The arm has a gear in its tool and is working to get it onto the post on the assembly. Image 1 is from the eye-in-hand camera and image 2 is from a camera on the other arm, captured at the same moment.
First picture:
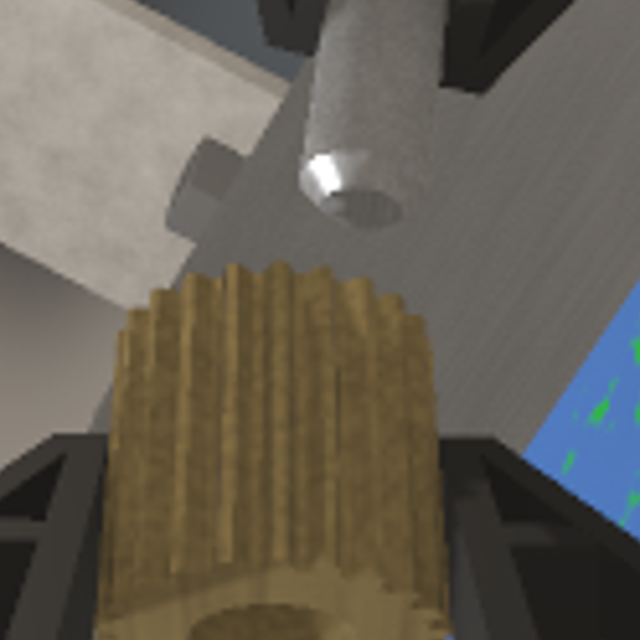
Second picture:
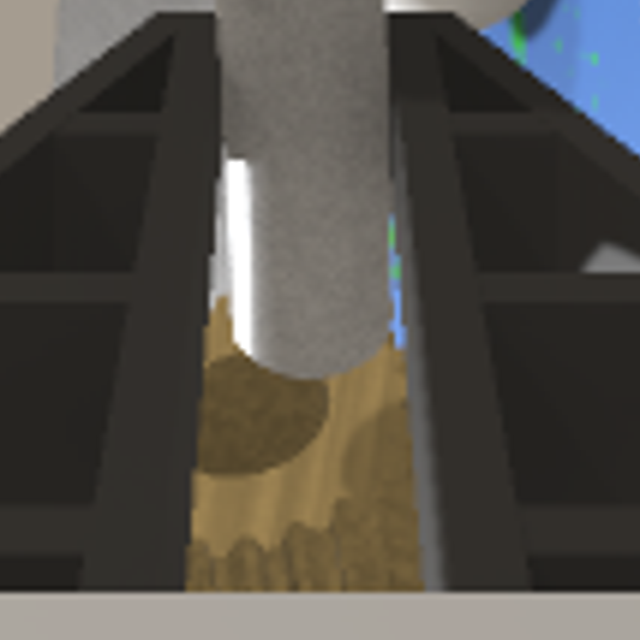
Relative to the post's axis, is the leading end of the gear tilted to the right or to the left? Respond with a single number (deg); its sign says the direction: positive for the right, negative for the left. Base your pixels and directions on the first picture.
-8

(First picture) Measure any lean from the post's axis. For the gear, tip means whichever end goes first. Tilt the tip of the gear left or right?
Right

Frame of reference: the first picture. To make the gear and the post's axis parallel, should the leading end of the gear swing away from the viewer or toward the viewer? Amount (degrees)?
toward, 5 degrees

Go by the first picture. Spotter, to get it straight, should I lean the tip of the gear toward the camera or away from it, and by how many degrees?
Toward the camera, 5°

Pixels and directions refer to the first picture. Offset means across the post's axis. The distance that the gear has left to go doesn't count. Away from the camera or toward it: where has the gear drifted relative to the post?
Away from it

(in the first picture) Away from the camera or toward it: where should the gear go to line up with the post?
Toward it
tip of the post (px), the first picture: (361, 208)
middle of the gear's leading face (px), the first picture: (273, 349)
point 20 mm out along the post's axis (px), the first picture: (331, 452)
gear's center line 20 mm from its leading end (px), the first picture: (272, 609)
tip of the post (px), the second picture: (313, 337)
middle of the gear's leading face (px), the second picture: (246, 411)
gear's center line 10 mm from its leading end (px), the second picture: (269, 534)
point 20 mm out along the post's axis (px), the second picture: (322, 573)
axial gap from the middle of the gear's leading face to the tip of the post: 10.9 mm
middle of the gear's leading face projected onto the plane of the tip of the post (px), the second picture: (240, 283)
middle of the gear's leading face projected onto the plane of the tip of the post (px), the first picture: (292, 224)

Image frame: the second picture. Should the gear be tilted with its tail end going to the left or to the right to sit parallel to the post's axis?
left
